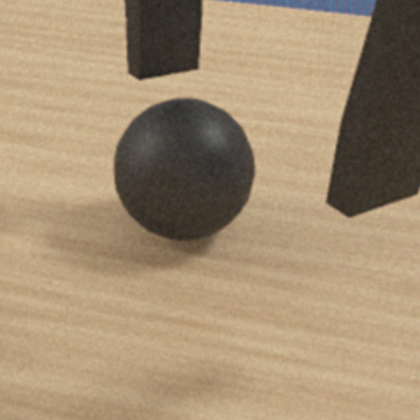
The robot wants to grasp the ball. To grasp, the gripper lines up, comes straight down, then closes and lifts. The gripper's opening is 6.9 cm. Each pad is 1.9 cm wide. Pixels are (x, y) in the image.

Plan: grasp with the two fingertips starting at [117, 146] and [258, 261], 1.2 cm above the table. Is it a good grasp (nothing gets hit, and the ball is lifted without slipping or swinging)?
Yes
